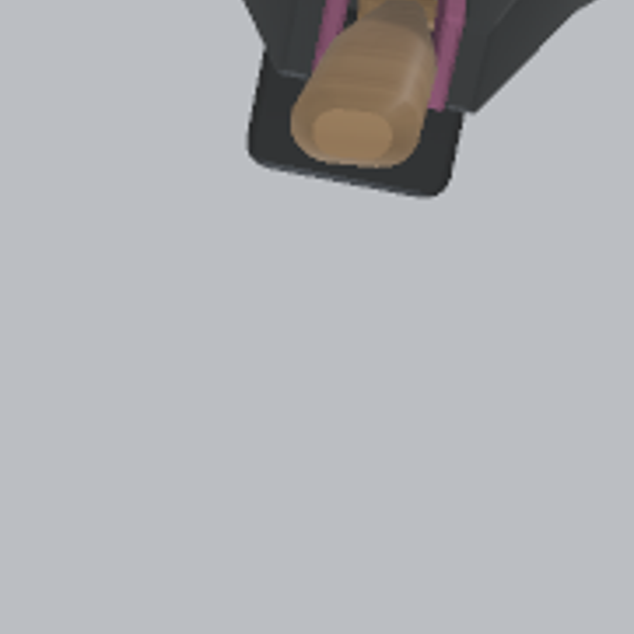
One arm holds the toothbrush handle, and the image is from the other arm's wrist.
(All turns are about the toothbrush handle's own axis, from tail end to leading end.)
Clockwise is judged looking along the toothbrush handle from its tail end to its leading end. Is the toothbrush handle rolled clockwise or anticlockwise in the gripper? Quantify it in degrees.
clockwise, 7°
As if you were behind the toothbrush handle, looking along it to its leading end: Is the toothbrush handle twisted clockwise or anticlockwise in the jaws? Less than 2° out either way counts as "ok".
clockwise
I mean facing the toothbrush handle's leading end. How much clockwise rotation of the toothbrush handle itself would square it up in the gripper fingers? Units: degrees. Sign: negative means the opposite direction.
7
